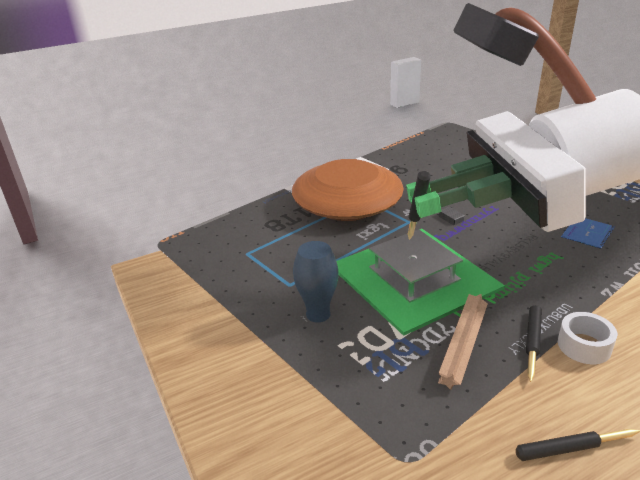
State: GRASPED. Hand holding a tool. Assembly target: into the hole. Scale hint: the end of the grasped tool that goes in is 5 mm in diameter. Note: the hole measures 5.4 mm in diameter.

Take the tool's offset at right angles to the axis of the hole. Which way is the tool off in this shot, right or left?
It's off to the left.

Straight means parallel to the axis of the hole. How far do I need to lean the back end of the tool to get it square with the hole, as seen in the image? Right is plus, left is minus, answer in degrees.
-6°

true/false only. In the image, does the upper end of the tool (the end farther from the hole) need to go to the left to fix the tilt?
true

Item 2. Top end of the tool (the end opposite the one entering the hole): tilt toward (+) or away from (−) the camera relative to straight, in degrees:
20°
